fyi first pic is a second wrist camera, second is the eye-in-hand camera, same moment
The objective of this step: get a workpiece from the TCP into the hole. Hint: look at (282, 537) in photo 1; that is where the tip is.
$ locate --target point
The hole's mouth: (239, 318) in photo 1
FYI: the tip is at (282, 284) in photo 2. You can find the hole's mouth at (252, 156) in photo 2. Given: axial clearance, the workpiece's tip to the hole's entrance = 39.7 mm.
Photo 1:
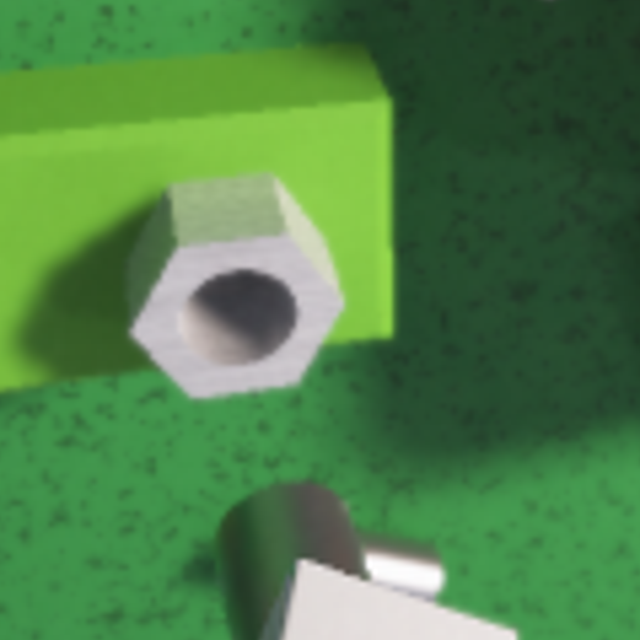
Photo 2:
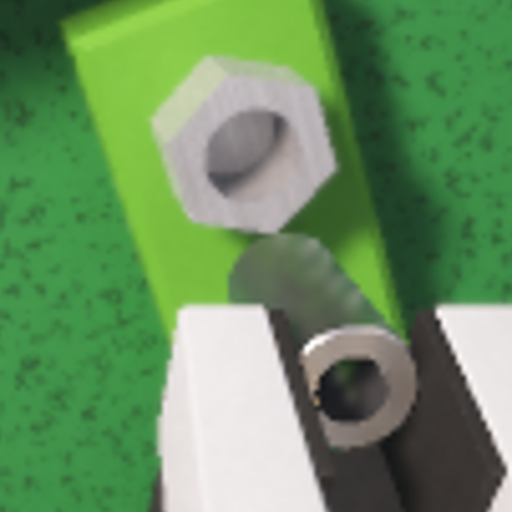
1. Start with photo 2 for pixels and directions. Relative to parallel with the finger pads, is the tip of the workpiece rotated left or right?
right
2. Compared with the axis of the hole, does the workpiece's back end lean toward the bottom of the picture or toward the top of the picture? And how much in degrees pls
2° up
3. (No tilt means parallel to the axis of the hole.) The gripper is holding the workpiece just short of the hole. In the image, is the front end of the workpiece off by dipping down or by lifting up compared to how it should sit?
down
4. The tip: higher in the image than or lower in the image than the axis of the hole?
lower
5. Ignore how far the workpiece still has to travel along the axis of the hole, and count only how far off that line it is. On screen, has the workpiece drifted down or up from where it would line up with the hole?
Down
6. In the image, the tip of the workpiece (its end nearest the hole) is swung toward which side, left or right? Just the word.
right
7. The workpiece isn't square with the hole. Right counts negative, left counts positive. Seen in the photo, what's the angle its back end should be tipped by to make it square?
-3°
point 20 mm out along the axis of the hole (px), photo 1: (262, 439)
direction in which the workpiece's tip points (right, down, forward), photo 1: [-0.32, -0.44, 0.84]
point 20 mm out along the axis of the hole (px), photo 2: (292, 201)
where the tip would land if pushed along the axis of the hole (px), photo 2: (204, 177)
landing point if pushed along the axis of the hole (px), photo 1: (230, 268)
